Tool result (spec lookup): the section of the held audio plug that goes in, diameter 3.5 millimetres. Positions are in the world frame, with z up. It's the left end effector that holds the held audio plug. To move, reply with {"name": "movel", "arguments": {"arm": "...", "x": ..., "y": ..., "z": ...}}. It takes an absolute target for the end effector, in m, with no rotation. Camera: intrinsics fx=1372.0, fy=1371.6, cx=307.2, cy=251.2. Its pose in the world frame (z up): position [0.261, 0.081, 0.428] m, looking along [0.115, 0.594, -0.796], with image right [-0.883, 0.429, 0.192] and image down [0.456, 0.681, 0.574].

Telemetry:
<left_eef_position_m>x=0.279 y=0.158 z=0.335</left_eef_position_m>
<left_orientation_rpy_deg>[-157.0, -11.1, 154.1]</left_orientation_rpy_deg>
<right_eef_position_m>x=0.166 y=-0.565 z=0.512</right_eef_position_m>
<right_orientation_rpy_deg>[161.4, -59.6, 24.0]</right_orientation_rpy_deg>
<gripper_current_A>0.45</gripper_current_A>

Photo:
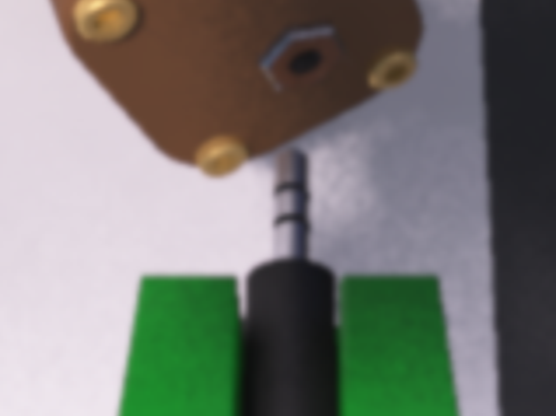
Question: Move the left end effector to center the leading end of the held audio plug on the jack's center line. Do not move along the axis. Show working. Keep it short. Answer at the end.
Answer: Now at x=0.279 y=0.158 z=0.335
Move by x=-0.005 y=0.004 z=-0.002
x: 0.279 - 0.005 = 0.274
y: 0.158 + 0.004 = 0.162
z: 0.335 - 0.002 = 0.333
Answer: {"name": "movel", "arguments": {"arm": "left", "x": 0.274, "y": 0.162, "z": 0.333}}

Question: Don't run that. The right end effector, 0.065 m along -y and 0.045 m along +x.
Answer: {"name": "movel", "arguments": {"arm": "right", "x": 0.211, "y": -0.630, "z": 0.512}}

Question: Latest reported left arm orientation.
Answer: [-157.0, -11.1, 154.1]
